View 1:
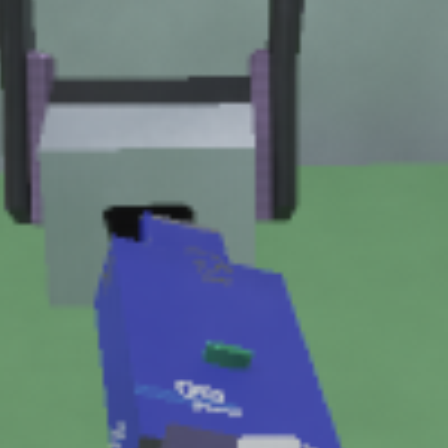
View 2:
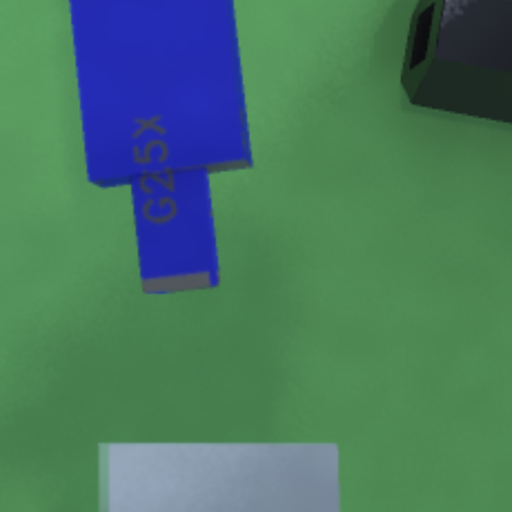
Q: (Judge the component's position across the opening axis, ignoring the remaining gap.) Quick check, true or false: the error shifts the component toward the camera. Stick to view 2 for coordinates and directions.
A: True
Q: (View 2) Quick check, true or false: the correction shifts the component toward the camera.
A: False
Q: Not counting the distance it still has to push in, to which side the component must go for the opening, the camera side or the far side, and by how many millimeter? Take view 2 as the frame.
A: To the far side, 6.9 mm.
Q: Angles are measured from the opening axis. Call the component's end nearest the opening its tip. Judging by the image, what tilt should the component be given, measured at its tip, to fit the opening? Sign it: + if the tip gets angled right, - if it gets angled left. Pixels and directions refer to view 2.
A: -5°
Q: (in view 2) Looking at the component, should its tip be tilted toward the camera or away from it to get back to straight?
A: toward
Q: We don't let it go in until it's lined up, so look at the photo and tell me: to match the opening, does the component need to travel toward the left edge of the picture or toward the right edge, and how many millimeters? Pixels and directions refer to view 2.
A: Toward the right edge, 2.7 mm
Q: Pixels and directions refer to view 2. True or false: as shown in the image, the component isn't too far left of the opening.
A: False
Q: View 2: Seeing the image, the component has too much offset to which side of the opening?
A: The left
